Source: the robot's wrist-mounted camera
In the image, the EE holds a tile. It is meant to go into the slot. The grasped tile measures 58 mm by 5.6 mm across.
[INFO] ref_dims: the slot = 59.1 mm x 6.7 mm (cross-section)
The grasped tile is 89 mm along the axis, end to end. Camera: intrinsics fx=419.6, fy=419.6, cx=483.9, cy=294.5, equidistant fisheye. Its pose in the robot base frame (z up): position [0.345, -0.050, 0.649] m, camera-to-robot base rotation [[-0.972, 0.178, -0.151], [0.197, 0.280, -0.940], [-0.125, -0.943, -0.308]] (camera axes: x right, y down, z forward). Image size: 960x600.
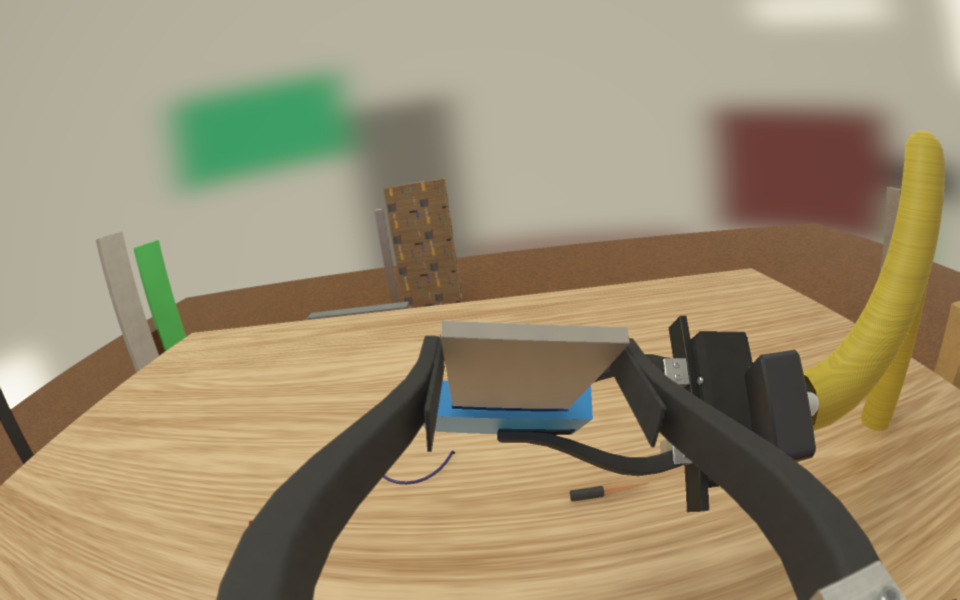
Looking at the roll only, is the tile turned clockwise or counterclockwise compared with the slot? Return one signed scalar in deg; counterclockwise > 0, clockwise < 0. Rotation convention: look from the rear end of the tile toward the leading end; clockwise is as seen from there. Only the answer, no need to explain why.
0
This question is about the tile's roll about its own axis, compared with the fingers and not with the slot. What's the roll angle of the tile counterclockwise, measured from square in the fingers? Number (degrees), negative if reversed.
-1
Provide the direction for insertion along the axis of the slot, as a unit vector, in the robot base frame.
[-0.03, -0.70, -0.71]
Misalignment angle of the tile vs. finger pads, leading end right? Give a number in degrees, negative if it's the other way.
-1
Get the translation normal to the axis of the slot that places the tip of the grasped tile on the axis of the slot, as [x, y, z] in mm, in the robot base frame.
[0.0, 0.0, 0.0]
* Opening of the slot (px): (510, 404)
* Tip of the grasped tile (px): (511, 402)
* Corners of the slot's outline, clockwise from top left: (452, 395), (567, 398), (568, 411), (451, 408)
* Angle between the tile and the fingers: 48°
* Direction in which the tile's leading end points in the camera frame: [-0.03, 0.47, 0.88]
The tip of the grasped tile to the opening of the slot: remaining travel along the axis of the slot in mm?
Unclear from nearly end-on: roughly 0 to 14 mm. A look from the side would settle it.
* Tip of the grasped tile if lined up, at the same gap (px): (511, 402)
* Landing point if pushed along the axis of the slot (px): (510, 404)
